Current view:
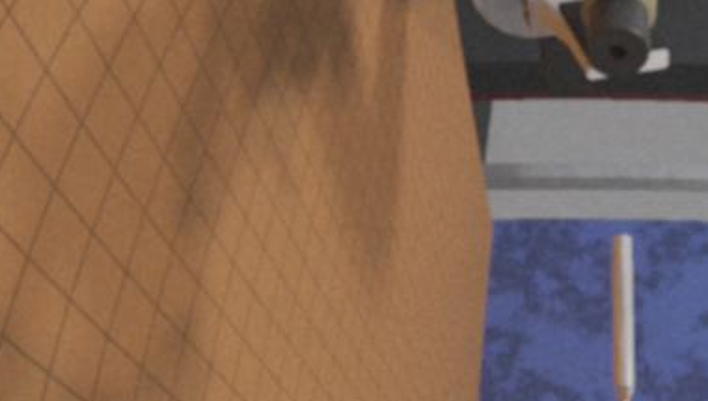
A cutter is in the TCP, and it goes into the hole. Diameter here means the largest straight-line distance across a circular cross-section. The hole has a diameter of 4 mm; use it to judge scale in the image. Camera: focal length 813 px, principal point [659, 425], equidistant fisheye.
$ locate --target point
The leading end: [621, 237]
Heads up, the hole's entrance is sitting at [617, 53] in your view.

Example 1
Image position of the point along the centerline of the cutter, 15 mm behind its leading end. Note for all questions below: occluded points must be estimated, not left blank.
[622, 325]
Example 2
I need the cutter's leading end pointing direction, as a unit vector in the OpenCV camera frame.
[-0.03, -0.98, 0.18]
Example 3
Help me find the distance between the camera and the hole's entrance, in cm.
17.7 cm
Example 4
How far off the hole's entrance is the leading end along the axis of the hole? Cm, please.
5.67 cm
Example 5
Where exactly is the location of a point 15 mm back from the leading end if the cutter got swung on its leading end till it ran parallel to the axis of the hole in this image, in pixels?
[621, 310]
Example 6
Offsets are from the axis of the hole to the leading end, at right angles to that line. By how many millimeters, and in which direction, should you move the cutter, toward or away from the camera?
2.6 mm away from the camera
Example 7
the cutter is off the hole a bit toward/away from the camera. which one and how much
toward, 2.6 mm
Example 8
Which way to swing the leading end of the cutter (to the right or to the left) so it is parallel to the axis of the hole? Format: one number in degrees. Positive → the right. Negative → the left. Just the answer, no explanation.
1
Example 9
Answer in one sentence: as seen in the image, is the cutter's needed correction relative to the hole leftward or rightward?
Its needed correction is leftward.
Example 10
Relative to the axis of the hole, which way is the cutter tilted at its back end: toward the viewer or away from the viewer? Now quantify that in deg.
Away, 19°
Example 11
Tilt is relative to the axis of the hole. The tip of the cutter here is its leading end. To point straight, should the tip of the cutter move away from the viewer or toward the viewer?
away
